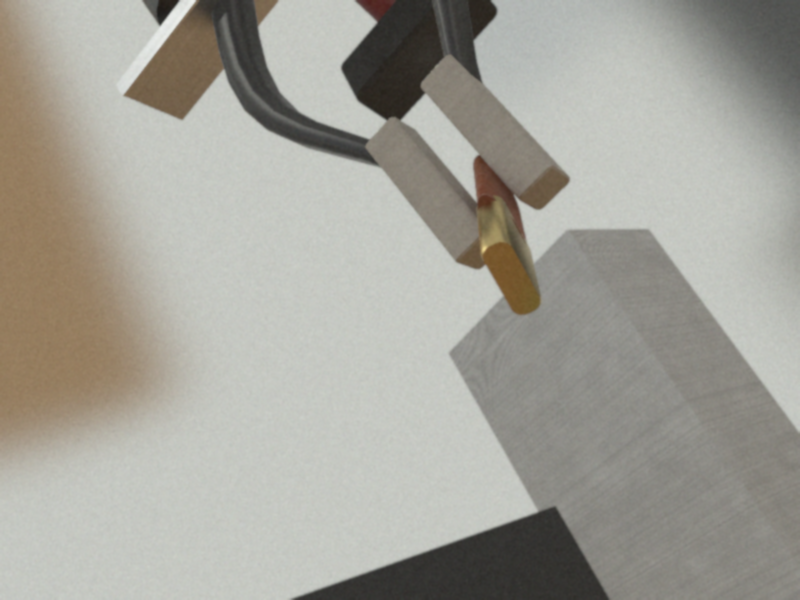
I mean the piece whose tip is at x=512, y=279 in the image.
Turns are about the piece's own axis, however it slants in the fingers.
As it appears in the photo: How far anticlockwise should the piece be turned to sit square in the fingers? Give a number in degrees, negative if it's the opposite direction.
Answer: 18
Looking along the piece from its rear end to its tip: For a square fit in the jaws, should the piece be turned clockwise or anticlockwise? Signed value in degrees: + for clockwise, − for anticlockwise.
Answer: 18
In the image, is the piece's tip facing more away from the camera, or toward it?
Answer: Toward
